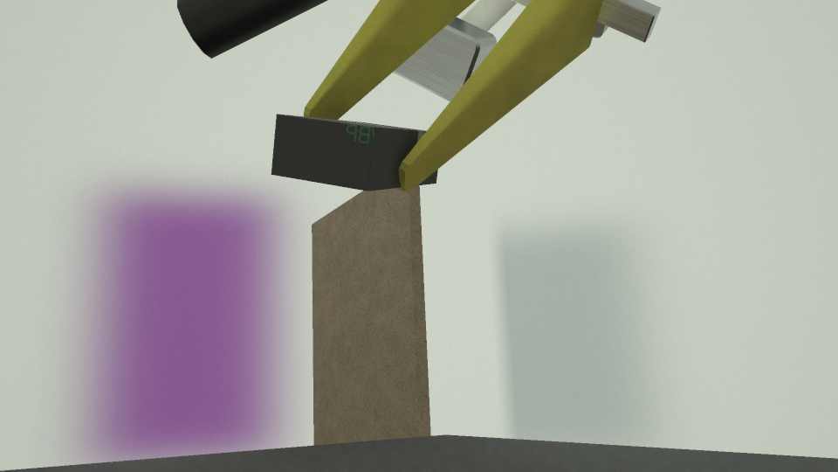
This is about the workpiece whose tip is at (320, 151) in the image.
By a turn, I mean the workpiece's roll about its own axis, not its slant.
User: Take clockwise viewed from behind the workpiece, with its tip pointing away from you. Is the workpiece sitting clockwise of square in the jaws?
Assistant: Yes
